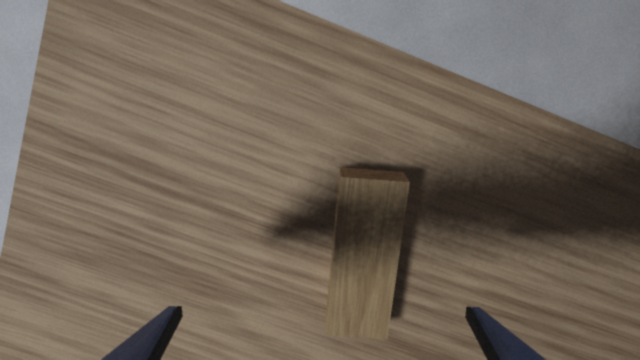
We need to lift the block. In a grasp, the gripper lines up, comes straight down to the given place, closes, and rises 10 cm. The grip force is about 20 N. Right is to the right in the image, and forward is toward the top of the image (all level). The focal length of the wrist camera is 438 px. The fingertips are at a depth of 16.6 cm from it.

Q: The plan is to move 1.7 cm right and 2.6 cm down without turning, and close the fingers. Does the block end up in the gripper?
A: No.
